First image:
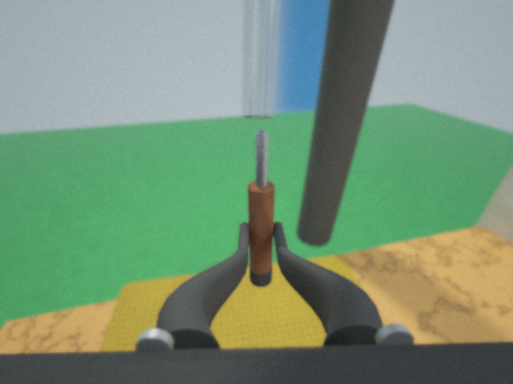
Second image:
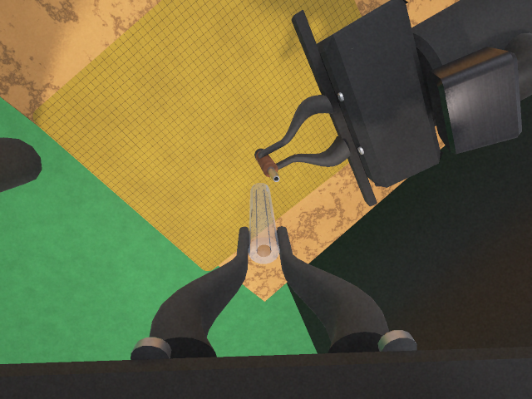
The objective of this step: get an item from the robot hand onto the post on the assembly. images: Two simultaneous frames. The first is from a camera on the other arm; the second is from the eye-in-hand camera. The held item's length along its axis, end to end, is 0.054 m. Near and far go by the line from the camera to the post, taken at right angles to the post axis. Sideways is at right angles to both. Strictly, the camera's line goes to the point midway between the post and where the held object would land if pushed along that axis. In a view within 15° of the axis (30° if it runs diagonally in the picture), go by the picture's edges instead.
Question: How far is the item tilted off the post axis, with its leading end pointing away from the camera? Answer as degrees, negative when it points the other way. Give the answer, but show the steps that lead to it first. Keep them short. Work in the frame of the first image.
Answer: If it were straight, the item would be seen about 78° from end-on
It's seen about 84° from end-on
Its rear end leans 84 - 78 = 6° away from the camera, so its leading end points toward the camera
=> -6
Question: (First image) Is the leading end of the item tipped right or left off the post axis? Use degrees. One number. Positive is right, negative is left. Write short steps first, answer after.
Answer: Leading end at (257,116)
30 mm back along its center line: (261,7)
If it were straight, that would be at (257,4)
The difference has a component of 3.8 px right
At about 3.58 px/mm, that's 3.8 / 3.58 = 1.1 mm
Its rear end leans asin(1.1 / 30) = 2° that way, so its leading end points left
=> -2
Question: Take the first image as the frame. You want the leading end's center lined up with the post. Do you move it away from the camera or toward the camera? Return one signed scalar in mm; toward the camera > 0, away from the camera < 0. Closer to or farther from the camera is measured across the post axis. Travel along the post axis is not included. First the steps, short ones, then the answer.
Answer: The first image: leading end at (257,116), post at (261,132)
The second image: leading end at (260,191), post at (276,179)
Let g be the gap along the axis, d the offset away from the first image's camera, and s the offset to the right in the first image
s ≈ -1.3 mm
In the first image it looks 4.9 mm out along the axis: 0.97 g + 0.26 d = 4.9
In the second image it looks -10.8 mm across the axis (right is positive): -1.0 d + 0.09 s = -10.8
Solving: g = 2.2 mm, d = 10.7 mm
=> 10.7
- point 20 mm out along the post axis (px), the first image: (262,55)
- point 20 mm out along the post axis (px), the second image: (284,191)
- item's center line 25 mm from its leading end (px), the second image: (261,212)
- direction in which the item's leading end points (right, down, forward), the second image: [-0.04, -0.39, 0.92]
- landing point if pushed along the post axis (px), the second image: (259,190)
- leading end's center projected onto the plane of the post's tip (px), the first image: (257,123)
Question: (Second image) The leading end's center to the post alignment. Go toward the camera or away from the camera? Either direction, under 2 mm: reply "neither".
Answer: neither
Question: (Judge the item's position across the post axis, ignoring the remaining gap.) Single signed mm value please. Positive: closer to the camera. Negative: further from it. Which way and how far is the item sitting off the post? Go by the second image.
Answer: -1.5
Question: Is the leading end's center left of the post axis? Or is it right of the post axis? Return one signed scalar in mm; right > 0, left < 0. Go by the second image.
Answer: -10.7
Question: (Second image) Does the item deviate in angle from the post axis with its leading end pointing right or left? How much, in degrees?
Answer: right, 6°
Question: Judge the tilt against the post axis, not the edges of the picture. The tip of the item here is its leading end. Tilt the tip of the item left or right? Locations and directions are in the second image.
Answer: Left
